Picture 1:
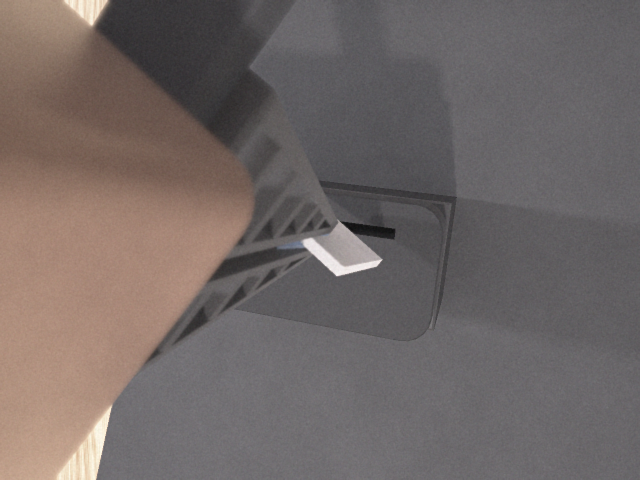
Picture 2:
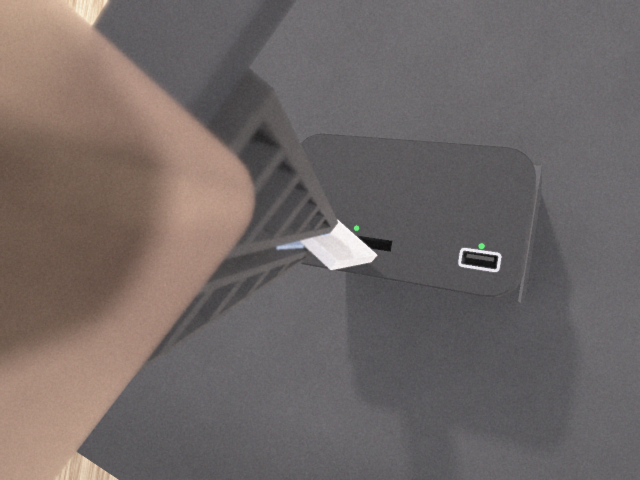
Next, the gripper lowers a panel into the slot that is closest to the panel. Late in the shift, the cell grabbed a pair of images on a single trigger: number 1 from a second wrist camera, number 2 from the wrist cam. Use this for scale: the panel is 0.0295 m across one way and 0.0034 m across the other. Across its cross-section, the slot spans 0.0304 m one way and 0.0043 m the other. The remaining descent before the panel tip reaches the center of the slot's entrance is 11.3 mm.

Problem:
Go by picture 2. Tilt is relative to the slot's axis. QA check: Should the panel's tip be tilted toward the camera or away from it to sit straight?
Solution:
The tip should be tilted 4.8° toward the camera.

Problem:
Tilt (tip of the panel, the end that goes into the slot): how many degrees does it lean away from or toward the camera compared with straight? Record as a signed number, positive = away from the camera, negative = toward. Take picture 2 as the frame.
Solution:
4.8°

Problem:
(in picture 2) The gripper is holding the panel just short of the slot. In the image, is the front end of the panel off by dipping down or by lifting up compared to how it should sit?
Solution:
up

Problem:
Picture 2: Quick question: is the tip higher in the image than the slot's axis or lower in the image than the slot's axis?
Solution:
Higher

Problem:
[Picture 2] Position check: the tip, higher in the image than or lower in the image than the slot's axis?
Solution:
Higher

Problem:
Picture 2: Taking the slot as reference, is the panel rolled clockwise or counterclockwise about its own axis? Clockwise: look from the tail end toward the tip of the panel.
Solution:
Clockwise
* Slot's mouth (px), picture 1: [357, 228]
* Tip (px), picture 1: [350, 236]
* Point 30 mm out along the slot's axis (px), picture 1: [338, 237]
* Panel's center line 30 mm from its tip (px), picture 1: [324, 237]
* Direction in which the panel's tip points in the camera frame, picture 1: [0.32, 0.00, 0.95]
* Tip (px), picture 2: [345, 232]
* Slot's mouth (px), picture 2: [354, 240]
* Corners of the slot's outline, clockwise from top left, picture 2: [320, 230], [392, 240], [390, 251], [318, 240]
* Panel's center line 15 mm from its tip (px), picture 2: [333, 232]
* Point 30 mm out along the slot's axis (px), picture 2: [326, 232]
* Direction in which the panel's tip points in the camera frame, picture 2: [0.32, 0.00, 0.95]
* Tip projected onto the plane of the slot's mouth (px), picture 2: [355, 235]
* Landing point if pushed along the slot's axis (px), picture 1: [356, 233]
